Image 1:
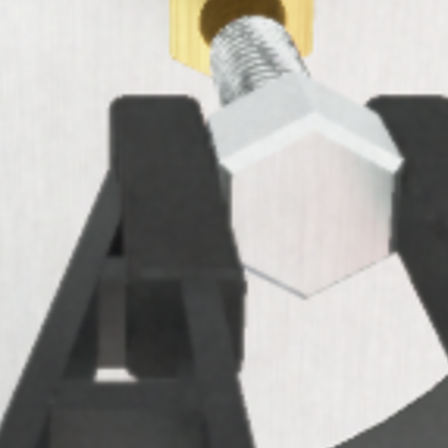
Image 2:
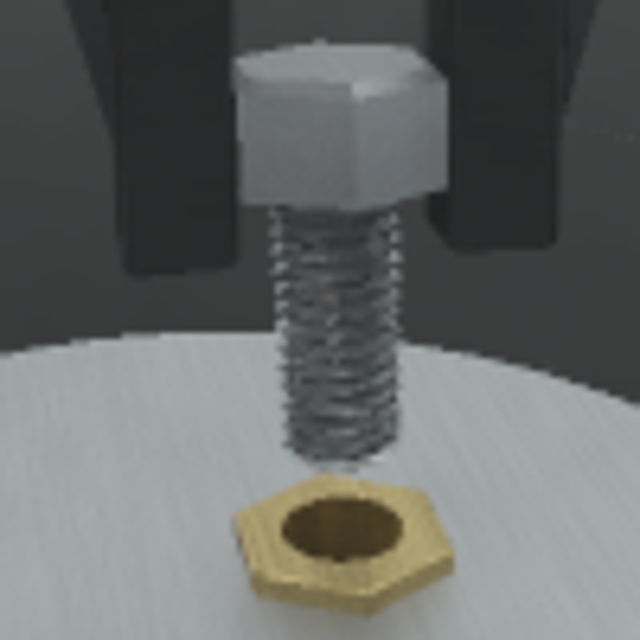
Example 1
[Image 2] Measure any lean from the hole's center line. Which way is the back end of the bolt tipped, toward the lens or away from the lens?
Away from the lens
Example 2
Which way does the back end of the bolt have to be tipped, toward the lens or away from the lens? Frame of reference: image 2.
Toward the lens
